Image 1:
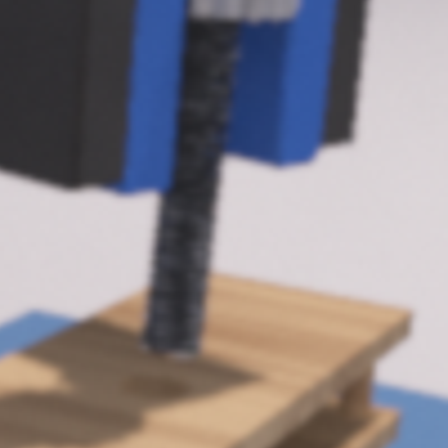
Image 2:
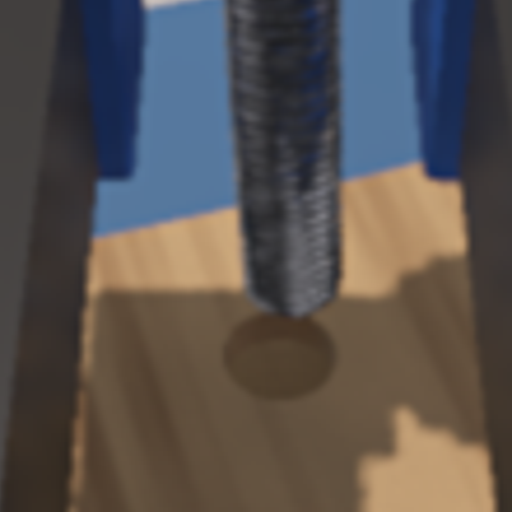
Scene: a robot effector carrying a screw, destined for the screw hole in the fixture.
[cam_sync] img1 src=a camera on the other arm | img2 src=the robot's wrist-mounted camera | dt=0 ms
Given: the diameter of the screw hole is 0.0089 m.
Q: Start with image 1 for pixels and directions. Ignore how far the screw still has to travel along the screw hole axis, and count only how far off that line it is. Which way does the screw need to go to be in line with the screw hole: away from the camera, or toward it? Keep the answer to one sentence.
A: It needs to go away from the camera.
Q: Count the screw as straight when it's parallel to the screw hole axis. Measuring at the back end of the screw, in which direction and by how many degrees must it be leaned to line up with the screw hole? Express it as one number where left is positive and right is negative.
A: +2°
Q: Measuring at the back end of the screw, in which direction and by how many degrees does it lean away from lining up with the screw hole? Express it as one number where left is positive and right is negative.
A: -2°
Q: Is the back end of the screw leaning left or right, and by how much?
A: Right, 2°
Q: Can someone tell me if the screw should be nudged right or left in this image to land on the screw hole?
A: It should be nudged left.
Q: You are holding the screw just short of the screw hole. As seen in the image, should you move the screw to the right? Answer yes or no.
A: No
